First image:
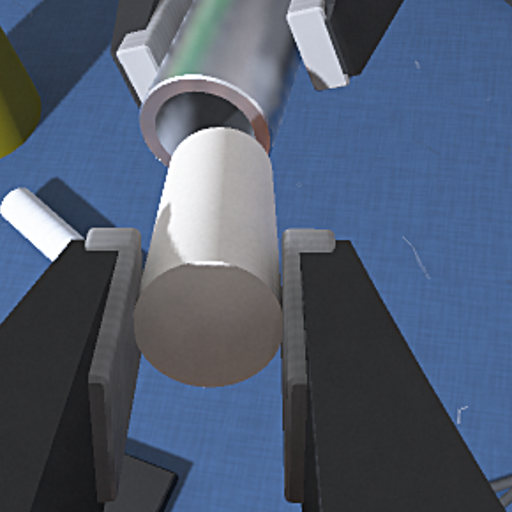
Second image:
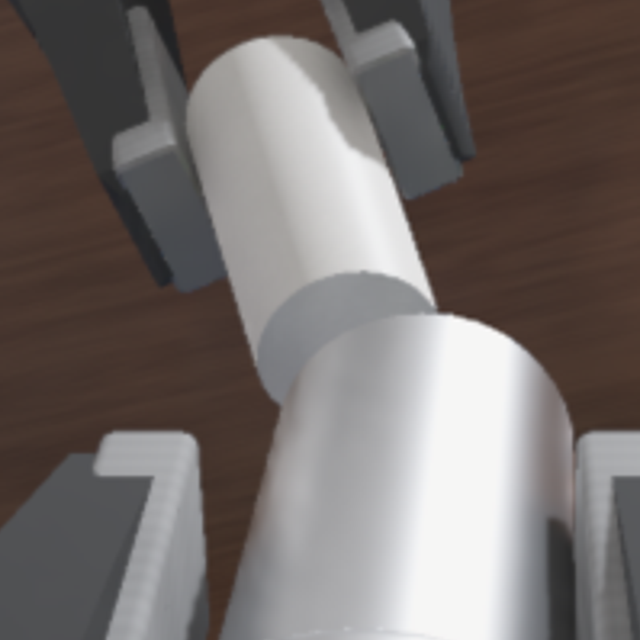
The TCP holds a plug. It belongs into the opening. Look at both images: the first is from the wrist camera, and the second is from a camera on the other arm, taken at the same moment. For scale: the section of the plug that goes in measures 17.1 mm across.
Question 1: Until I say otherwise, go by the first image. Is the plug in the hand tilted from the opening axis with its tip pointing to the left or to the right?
Left
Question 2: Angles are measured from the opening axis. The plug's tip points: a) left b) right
a
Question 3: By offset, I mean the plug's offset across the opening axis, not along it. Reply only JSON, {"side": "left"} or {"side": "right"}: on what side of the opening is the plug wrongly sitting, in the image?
{"side": "right"}
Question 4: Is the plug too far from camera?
No
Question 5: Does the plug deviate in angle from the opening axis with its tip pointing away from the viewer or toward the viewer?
Away
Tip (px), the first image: [220, 174]
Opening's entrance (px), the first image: [204, 133]
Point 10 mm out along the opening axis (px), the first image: [189, 171]
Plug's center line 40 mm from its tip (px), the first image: [208, 324]
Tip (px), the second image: [350, 349]
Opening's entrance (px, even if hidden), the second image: [425, 444]
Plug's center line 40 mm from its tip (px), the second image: [275, 118]
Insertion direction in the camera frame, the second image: [-0.04, 0.42, -0.90]
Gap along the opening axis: 13.7 mm
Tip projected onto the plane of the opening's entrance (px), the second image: [333, 428]
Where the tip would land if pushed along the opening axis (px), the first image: [241, 120]
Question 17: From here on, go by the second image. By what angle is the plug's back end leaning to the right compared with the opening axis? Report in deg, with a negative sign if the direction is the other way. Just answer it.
-18
